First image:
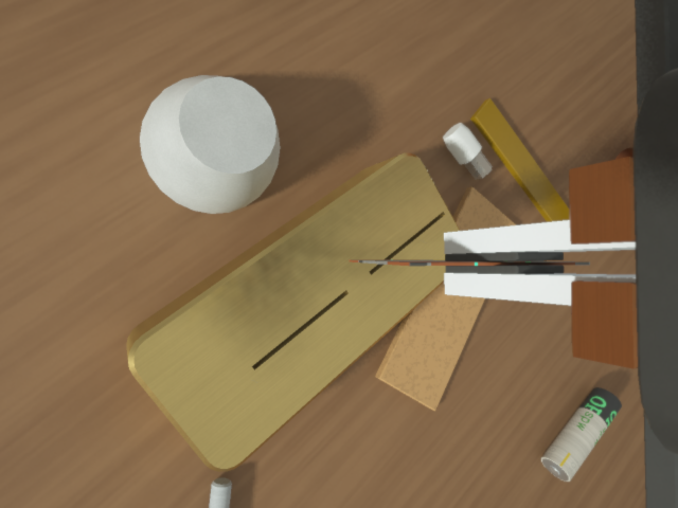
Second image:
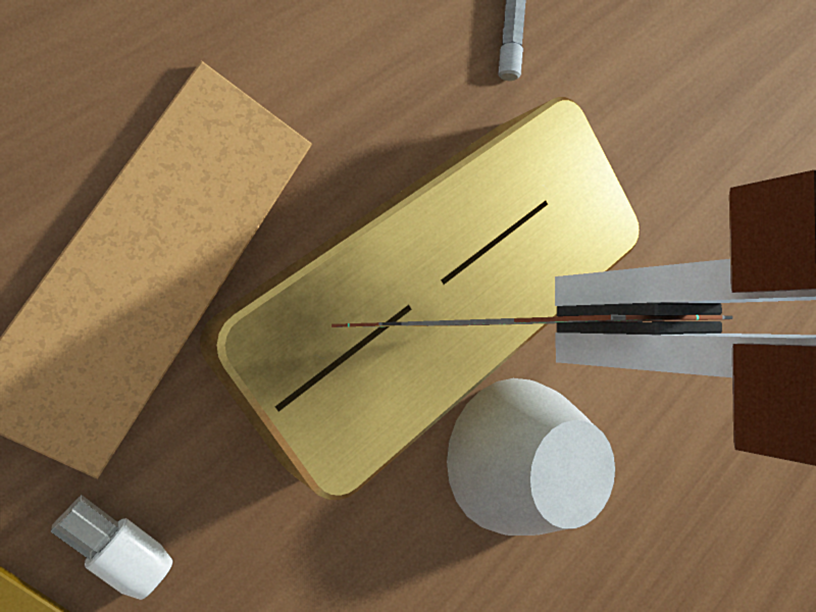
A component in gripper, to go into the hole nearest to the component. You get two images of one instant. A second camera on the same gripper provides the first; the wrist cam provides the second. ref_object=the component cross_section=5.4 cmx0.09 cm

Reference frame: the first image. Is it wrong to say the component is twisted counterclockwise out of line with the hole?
Yes
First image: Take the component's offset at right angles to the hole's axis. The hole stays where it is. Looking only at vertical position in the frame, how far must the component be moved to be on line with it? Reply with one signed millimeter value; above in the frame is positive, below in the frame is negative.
+9.1 mm
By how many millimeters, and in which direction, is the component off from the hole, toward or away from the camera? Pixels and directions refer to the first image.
13.1 mm toward the camera
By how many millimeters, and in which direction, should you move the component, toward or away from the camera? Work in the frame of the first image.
13.1 mm away from the camera
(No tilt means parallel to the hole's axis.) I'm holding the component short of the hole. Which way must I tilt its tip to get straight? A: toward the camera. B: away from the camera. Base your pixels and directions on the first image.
A
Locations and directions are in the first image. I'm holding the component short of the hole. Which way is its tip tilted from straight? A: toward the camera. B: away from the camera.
B
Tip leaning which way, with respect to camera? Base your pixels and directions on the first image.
Away from the camera.
